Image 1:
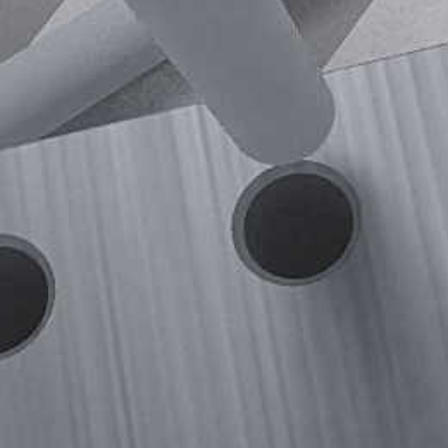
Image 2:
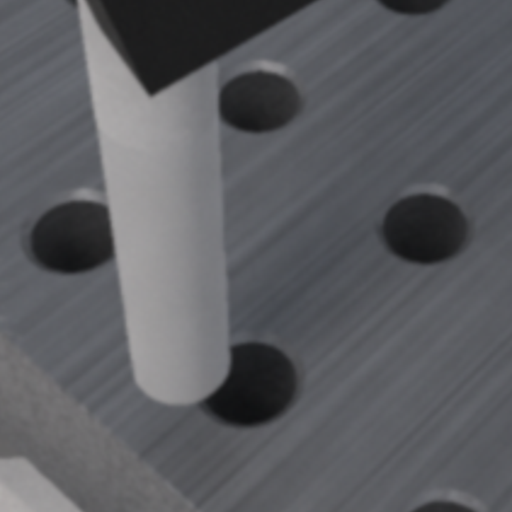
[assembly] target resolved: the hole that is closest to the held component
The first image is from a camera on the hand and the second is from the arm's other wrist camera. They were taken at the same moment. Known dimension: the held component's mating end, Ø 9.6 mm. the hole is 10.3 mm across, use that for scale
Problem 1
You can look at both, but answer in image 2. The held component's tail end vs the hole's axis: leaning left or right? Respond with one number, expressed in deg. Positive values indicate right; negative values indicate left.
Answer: 2.1

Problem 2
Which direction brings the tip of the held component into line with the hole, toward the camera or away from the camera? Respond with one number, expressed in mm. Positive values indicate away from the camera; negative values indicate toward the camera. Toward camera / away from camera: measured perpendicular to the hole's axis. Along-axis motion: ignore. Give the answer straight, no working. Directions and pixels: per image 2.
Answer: 3

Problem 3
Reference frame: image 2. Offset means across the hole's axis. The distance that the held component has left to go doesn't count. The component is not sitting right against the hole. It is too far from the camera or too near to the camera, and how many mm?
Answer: Too near to the camera, by 3 mm.

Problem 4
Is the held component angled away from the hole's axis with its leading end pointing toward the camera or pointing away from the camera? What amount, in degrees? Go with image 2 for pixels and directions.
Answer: Toward, 1.1°

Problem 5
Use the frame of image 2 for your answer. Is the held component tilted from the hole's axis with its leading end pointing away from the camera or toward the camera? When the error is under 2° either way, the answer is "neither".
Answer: neither
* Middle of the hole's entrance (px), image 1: (296,222)
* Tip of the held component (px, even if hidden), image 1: (283,116)
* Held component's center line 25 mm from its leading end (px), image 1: (218,18)
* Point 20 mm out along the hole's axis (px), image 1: (249,152)
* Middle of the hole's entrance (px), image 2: (249,378)
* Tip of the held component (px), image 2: (182,367)
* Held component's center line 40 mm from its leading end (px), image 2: (158,117)
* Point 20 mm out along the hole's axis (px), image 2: (238,280)
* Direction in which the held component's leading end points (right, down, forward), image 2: [-0.16, 0.65, 0.74]
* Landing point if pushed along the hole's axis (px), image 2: (189,409)
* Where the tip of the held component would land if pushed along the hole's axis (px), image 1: (303,150)
